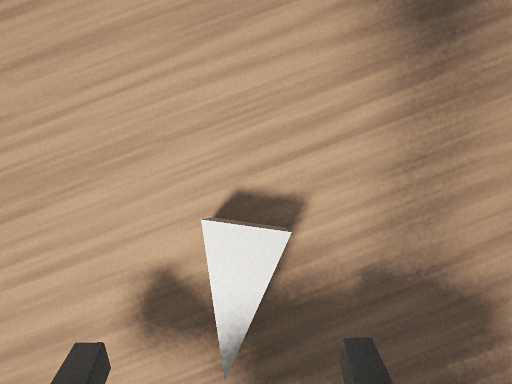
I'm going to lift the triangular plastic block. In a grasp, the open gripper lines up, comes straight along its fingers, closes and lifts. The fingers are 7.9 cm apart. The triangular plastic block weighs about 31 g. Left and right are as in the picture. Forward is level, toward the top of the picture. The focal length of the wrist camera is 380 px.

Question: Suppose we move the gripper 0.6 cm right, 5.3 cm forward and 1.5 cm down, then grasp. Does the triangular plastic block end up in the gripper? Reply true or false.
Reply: false
